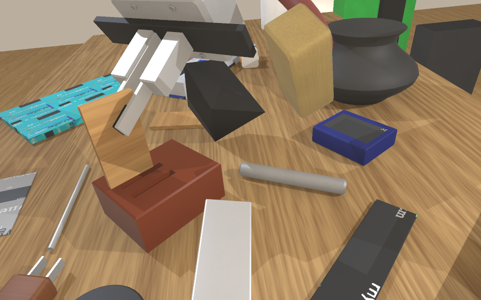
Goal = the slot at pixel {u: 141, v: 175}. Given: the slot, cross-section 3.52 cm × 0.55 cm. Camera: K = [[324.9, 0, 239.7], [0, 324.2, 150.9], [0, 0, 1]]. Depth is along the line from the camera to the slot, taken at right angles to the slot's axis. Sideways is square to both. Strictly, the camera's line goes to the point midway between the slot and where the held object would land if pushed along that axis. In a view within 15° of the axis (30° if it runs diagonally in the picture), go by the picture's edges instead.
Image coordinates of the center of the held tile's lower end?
(131, 176)
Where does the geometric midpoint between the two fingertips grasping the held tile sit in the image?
(113, 129)
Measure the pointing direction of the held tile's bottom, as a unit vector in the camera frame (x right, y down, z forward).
[0.07, 0.83, 0.56]
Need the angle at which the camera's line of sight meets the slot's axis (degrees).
55.3°
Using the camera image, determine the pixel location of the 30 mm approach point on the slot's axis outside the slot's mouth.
(131, 140)
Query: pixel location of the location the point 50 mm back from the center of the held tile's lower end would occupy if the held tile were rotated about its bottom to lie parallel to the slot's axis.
(111, 114)
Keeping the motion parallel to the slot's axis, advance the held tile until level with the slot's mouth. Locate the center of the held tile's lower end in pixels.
(132, 178)
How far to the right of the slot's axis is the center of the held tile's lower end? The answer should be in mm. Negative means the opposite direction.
-6.7
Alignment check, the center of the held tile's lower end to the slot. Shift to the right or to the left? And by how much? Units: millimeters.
right, 6.7 mm
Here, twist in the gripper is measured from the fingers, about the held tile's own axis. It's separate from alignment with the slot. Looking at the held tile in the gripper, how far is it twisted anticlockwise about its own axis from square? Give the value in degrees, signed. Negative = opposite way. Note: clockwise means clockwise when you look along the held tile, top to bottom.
-15.7
